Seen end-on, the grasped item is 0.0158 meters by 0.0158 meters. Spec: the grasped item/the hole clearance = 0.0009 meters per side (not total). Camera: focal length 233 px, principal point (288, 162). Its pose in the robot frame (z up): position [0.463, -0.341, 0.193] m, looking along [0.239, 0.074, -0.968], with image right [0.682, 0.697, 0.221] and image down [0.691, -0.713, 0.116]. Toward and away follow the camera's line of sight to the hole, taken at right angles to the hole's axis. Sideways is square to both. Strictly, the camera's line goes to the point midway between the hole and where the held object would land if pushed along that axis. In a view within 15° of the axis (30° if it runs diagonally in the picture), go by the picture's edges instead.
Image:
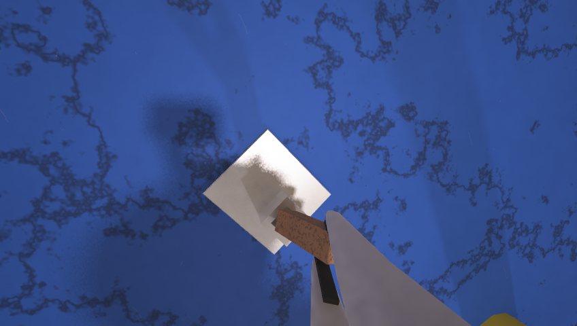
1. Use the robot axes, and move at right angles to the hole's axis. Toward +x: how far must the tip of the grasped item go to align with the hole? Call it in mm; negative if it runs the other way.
3
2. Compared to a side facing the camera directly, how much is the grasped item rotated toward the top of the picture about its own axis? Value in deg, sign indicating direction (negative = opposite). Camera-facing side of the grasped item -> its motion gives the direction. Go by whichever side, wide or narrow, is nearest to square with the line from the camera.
-19.2
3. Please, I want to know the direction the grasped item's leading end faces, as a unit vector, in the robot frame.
[-0.15, -0.26, -0.96]
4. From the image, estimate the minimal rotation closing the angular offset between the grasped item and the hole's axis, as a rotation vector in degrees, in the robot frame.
[15, -9, 0]
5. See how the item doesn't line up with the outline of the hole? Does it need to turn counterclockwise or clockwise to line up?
clockwise
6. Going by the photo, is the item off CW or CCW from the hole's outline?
It's off 32.3° CCW.
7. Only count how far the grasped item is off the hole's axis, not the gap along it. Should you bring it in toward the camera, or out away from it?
Out away from it
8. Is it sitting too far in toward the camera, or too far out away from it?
Too far in toward the camera
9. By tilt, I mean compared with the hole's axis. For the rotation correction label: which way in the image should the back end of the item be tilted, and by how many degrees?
Left, 16.6°
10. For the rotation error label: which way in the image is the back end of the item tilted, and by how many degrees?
Right, 16.6°
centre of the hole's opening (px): (286, 222)
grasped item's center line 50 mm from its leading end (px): (327, 241)
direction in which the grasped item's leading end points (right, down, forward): [-0.49, -0.03, 0.87]
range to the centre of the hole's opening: 18.4 cm
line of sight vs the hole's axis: 24.3 deg
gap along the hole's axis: 3 mm
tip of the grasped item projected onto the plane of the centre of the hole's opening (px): (284, 218)
